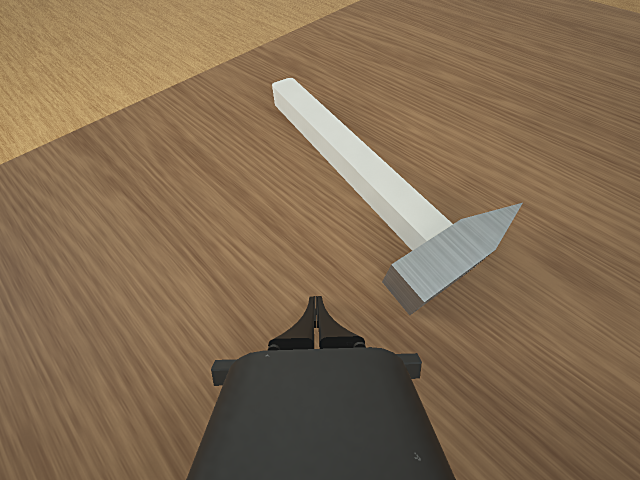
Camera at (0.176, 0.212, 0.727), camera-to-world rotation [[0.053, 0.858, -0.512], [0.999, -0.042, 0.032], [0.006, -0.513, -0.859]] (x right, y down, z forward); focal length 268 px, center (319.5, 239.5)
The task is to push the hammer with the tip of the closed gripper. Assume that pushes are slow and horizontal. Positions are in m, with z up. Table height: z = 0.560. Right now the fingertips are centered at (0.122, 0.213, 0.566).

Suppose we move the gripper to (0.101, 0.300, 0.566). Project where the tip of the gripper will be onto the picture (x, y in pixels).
(442, 262)

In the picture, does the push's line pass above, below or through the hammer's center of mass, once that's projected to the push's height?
Below it

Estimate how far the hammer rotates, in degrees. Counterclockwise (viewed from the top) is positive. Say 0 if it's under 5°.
19

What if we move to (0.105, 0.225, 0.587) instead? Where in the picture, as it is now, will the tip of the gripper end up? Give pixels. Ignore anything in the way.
(333, 258)

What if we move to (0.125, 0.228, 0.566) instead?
(339, 302)

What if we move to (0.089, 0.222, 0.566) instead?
(325, 252)
